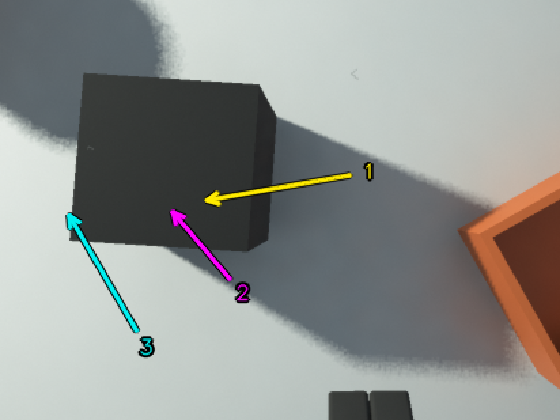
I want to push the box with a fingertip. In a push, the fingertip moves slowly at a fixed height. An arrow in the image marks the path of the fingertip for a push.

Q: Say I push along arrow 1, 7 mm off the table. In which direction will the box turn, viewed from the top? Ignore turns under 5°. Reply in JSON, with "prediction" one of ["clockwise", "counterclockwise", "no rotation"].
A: {"prediction": "clockwise"}

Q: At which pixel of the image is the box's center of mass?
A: (189, 168)

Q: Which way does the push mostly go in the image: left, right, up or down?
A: left

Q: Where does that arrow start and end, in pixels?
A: From (349, 175) to (207, 200)
